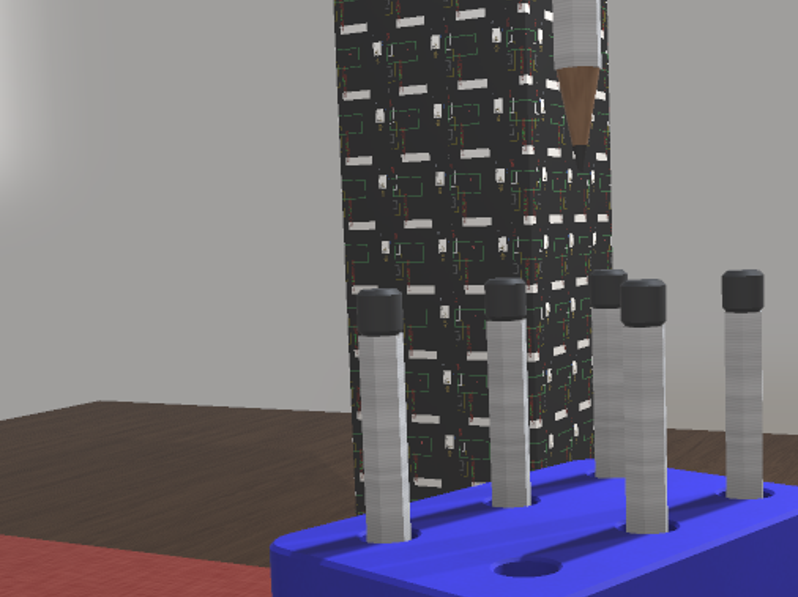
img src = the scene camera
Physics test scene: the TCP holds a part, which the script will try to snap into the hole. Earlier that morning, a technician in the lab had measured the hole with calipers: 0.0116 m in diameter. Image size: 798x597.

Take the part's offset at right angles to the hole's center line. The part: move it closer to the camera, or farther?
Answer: Closer
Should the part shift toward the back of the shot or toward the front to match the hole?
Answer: Toward the front
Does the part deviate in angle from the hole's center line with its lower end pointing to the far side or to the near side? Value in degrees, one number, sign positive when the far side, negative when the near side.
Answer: 0
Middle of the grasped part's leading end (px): (580, 170)
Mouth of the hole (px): (526, 566)
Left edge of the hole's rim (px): (493, 567)
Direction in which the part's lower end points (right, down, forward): [0.04, 0.99, 0.10]
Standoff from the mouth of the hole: 69 mm
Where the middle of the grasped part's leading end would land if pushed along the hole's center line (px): (589, 552)
